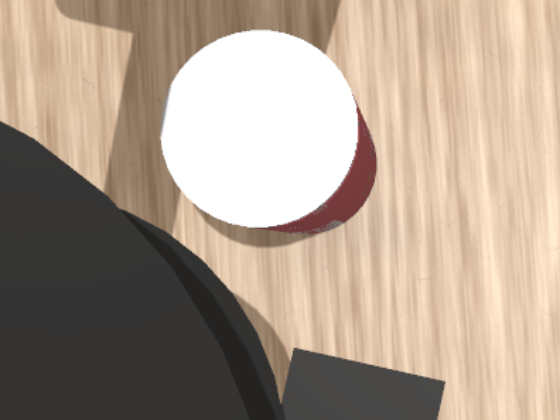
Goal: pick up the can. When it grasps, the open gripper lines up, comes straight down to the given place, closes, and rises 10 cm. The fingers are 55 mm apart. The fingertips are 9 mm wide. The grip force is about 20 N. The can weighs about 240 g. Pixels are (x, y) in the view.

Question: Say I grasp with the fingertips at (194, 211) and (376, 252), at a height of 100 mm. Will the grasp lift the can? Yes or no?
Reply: No
